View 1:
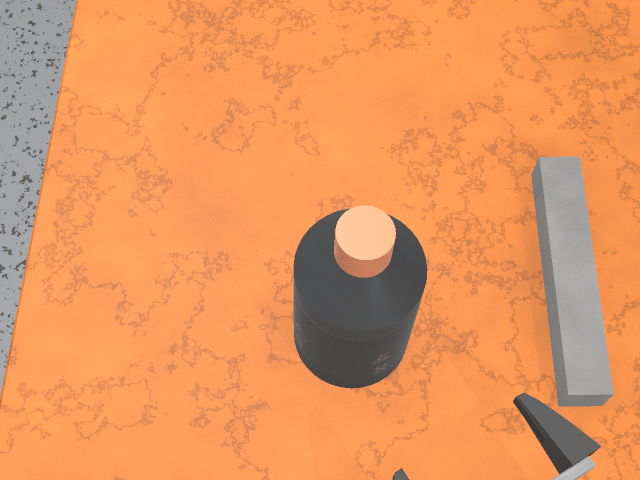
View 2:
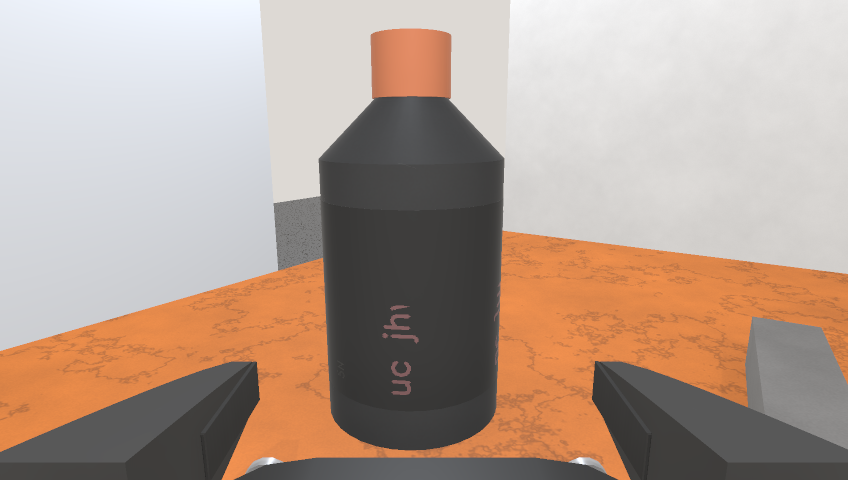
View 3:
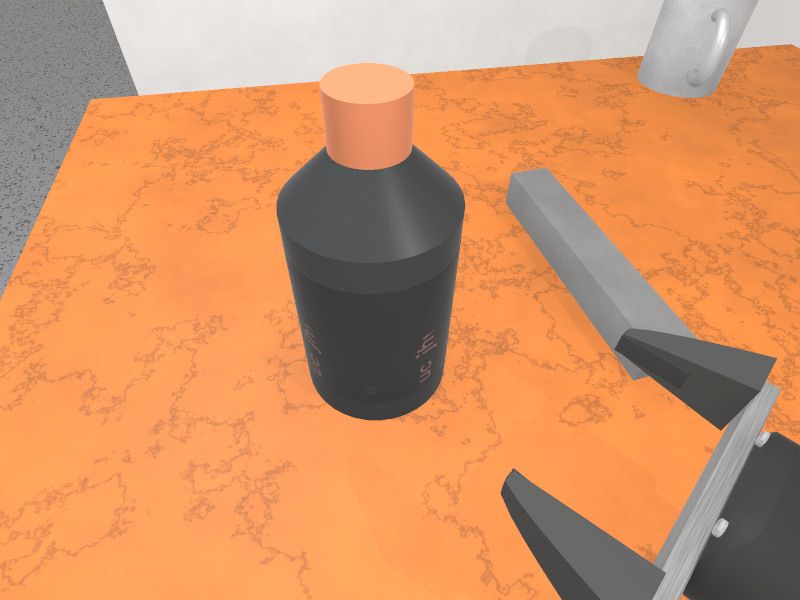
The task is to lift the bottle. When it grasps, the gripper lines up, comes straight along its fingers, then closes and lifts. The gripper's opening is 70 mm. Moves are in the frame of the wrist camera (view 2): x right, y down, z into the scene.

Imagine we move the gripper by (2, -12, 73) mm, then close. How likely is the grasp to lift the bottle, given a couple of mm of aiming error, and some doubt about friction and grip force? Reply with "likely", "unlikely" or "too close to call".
too close to call
